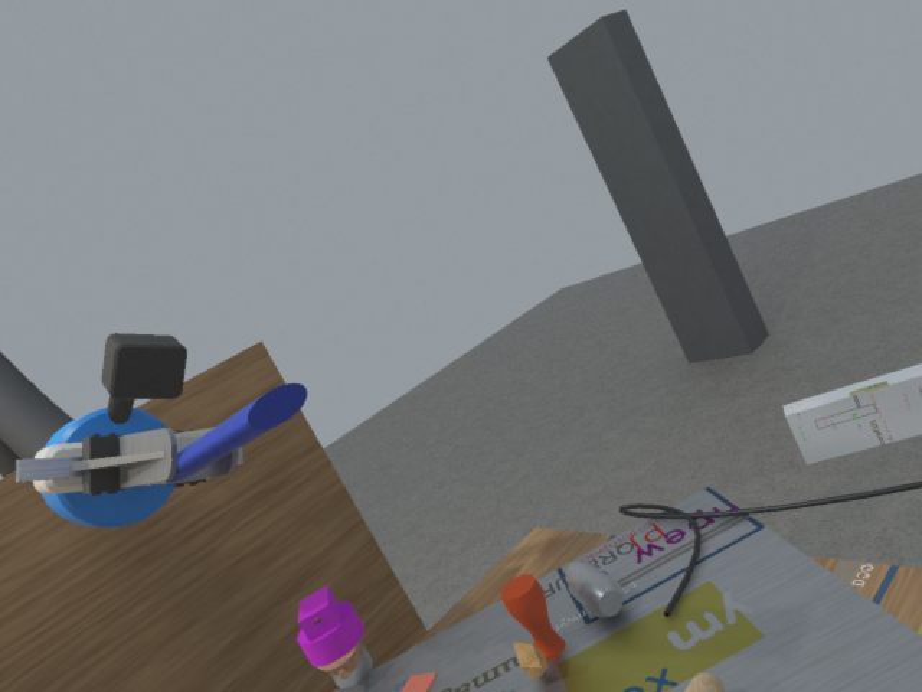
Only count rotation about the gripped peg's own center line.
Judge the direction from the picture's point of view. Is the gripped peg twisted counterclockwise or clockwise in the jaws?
Counterclockwise
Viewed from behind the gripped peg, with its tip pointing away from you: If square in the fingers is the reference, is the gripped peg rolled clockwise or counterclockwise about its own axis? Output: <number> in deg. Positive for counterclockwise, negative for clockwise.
-28.5
